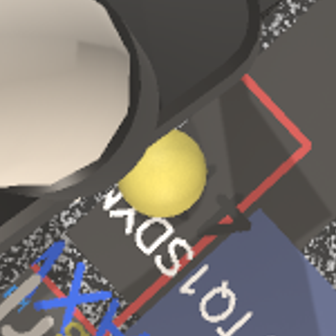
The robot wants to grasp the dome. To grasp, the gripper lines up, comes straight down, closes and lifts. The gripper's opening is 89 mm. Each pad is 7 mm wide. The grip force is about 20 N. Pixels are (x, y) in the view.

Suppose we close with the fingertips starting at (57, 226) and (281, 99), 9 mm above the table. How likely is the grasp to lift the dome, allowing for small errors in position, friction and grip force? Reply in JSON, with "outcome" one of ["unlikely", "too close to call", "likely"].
{"outcome": "too close to call"}
